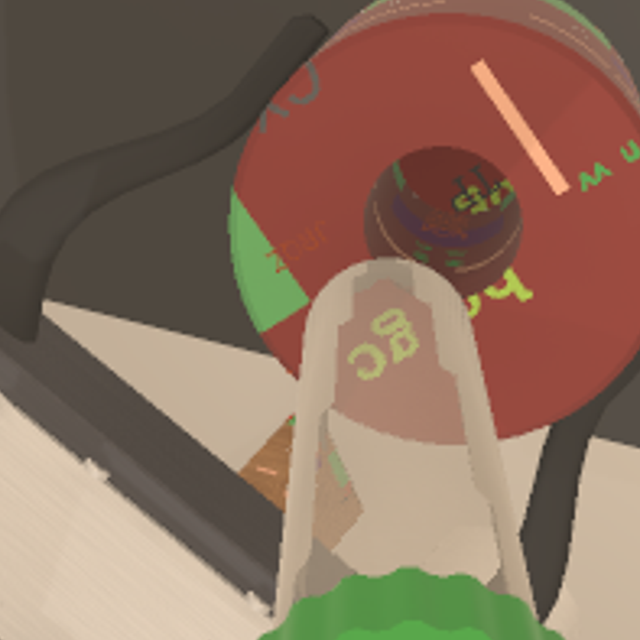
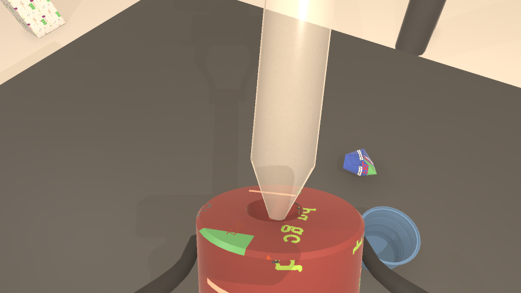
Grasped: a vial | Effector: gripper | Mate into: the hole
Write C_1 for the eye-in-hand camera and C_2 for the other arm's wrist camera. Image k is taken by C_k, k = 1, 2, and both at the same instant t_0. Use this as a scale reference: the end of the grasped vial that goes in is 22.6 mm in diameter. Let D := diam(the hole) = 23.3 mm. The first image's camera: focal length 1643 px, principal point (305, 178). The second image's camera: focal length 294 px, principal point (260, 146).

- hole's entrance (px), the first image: (442, 224)
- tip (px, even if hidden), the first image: (386, 297)
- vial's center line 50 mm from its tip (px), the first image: (392, 416)
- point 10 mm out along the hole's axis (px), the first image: (438, 240)
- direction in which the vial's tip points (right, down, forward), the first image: [0.03, -0.21, 0.98]
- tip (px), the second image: (276, 217)
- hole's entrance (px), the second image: (274, 209)
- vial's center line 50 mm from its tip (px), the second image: (291, 75)
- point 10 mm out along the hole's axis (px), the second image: (274, 185)
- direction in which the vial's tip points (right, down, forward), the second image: [-0.09, 0.99, 0.14]
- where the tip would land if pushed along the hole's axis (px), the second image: (276, 223)
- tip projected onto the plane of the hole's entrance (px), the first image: (387, 292)
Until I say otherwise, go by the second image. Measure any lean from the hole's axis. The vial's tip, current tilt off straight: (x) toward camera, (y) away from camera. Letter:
x
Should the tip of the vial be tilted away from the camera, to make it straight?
Yes
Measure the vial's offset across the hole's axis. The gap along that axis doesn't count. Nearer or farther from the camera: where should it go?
farther
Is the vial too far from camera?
No
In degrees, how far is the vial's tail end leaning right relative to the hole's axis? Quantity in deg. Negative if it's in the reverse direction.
5
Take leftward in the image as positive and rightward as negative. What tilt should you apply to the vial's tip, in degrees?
-5°
